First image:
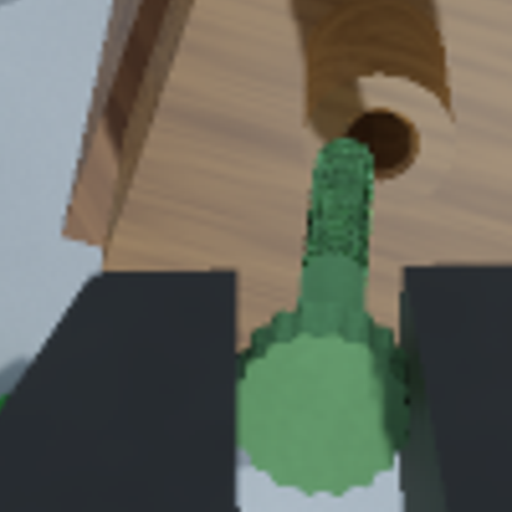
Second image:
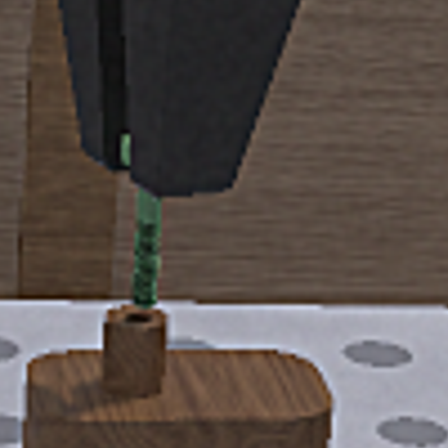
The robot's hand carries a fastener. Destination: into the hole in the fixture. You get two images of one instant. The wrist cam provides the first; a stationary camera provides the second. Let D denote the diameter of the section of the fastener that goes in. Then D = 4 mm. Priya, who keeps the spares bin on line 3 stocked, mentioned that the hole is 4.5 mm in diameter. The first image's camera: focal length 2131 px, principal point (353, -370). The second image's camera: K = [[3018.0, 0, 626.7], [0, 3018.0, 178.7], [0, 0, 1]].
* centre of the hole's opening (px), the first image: (379, 144)
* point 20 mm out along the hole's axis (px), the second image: (145, 198)
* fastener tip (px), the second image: (143, 303)

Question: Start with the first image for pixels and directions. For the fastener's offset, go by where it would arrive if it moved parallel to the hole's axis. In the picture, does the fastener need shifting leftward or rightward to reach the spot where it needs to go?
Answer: It needs shifting rightward.

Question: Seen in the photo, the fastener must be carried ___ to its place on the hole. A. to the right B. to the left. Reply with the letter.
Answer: A

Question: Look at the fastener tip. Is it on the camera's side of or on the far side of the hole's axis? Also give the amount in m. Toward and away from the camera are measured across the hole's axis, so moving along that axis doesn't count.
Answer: 0.0004 m to the camera's side
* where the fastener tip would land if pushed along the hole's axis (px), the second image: (142, 321)

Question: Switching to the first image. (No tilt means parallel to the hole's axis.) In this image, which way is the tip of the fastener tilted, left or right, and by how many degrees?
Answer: Right, 3 degrees
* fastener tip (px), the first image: (344, 164)
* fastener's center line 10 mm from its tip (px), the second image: (147, 245)
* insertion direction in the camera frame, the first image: [-0.01, -0.27, 0.96]
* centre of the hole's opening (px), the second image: (136, 316)
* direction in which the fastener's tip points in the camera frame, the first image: [0.04, -0.23, 0.97]
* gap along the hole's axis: 0.0031 m

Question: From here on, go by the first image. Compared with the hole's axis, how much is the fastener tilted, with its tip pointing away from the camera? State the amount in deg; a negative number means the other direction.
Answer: 2
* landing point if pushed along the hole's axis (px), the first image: (344, 140)
